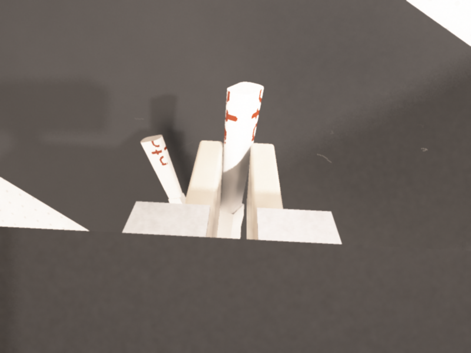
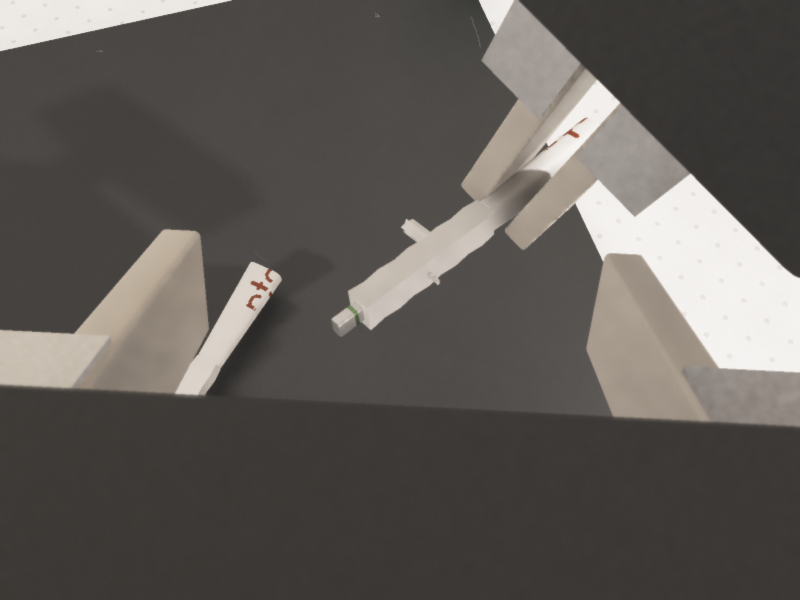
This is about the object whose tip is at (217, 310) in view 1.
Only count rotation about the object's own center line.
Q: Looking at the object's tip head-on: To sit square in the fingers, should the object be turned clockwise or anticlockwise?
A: clockwise
